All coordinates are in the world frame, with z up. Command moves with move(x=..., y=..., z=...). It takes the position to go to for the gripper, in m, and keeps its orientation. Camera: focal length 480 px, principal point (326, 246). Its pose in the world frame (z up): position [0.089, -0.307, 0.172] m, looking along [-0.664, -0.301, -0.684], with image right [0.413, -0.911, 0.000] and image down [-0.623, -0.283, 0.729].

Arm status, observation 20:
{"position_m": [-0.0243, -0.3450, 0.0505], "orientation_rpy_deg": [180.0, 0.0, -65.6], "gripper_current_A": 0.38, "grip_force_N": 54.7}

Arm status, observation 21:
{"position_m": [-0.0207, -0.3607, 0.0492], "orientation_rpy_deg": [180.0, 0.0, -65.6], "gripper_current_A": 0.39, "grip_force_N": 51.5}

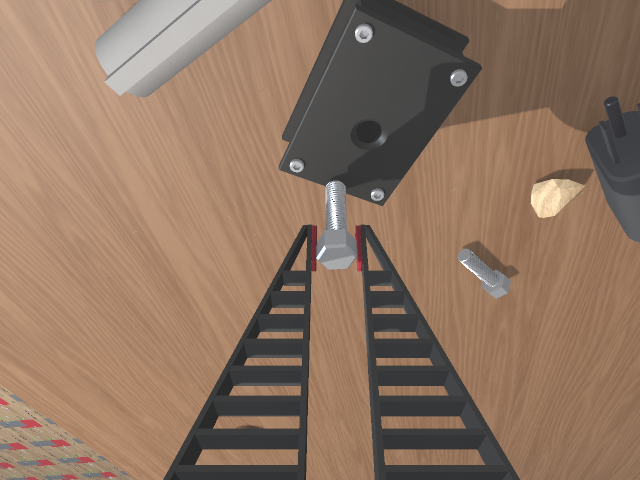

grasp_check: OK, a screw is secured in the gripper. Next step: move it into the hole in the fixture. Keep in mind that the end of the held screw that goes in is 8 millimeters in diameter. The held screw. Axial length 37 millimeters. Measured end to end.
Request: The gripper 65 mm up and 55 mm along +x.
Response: move(x=0.0343, y=-0.3607, z=0.1142)
